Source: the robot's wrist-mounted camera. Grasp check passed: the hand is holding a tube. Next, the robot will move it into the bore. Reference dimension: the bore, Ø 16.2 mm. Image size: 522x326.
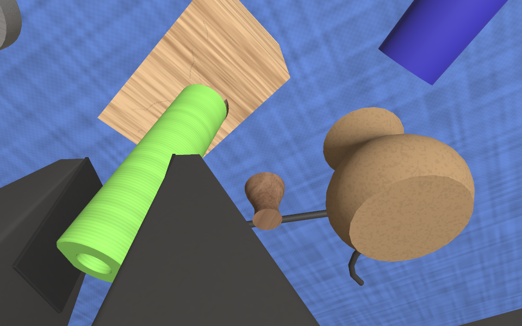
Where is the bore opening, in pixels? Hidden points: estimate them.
[205, 107]
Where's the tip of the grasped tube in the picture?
[203, 106]
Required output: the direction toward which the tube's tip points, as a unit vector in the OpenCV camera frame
[0.25, -0.67, 0.70]
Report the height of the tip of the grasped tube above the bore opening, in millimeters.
8.2 mm
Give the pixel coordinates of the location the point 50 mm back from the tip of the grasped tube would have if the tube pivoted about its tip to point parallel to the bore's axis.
[174, 218]
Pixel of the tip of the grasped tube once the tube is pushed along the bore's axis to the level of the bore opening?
[205, 96]
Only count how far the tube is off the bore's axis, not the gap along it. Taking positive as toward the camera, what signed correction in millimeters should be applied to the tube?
-4.0 mm
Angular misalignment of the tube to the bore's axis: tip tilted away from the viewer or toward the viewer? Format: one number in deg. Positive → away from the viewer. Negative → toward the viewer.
-14
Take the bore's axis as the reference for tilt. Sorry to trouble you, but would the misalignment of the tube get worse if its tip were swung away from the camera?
No
